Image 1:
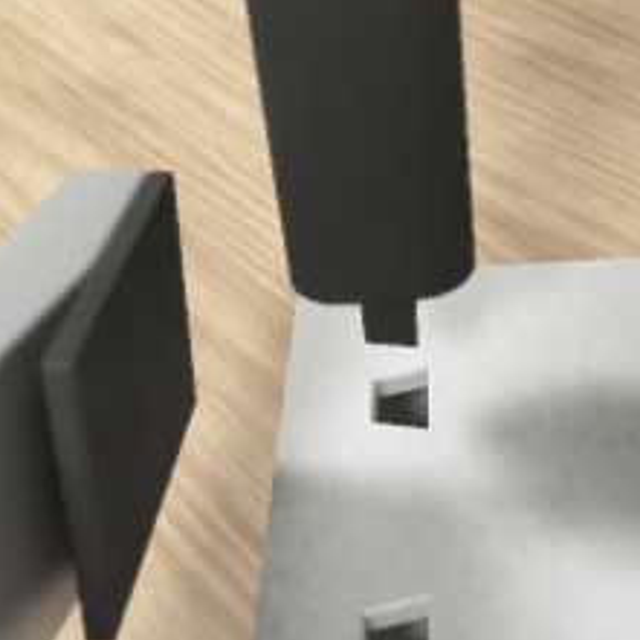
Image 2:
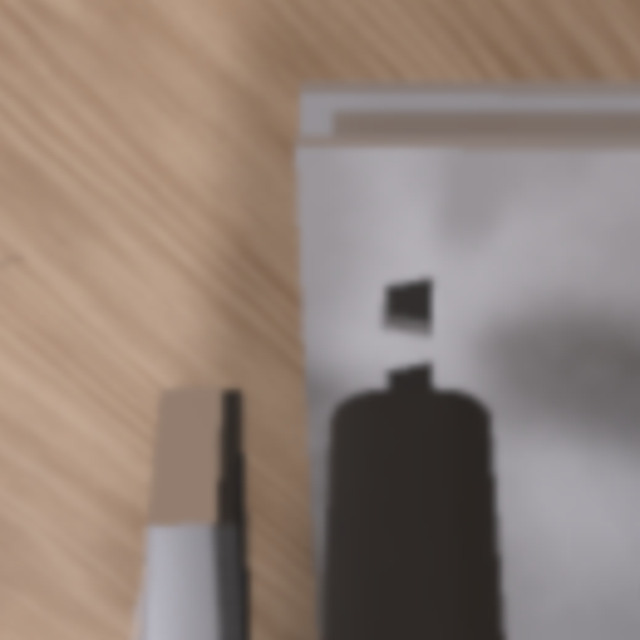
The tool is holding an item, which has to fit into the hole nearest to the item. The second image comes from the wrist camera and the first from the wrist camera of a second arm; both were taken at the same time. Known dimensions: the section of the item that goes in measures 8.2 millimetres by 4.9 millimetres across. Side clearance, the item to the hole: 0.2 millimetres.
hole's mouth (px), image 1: [401, 398]
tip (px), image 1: [391, 323]
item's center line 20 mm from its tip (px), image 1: [371, 136]
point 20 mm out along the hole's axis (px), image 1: [383, 230]
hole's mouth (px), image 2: [409, 308]
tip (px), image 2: [410, 388]
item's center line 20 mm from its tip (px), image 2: [412, 534]
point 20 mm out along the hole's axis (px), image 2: [411, 442]
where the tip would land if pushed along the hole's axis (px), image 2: [409, 319]
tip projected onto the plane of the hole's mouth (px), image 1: [401, 409]
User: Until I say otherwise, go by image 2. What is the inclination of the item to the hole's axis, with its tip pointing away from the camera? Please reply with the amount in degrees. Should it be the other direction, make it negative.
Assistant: 0
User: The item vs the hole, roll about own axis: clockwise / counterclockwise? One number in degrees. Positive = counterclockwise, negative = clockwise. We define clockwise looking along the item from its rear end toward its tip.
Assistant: 1
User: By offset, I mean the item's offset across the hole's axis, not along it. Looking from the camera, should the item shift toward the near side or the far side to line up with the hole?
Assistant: Near side
